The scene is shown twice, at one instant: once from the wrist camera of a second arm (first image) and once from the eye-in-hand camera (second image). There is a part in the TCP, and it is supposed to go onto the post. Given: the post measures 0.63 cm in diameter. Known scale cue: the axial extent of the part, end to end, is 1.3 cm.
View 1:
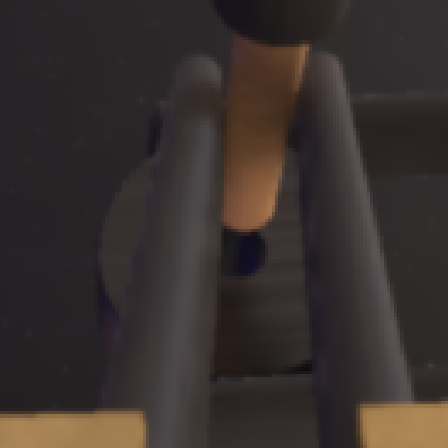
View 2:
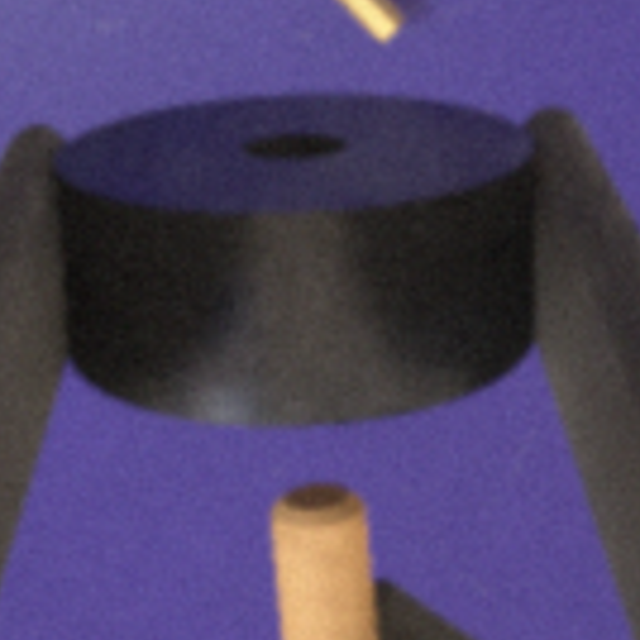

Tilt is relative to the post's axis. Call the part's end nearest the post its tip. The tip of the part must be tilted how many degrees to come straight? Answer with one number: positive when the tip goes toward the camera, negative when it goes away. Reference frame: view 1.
+3°
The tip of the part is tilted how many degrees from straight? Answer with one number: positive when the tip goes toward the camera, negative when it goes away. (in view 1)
-3°
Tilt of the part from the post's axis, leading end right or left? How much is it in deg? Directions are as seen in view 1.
left, 1°
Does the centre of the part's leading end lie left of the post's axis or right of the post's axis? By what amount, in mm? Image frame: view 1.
0 mm
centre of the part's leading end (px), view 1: [235, 250]
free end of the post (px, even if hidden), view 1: [242, 206]
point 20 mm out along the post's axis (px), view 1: [229, 283]
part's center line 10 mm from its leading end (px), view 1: [229, 290]
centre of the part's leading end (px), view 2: [301, 341]
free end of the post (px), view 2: [316, 496]
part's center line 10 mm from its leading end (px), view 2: [296, 195]
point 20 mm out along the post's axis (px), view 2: [290, 210]
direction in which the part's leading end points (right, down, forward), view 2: [0.03, 0.97, 0.24]
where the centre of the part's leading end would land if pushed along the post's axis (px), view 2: [316, 496]
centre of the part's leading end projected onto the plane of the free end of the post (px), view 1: [243, 206]
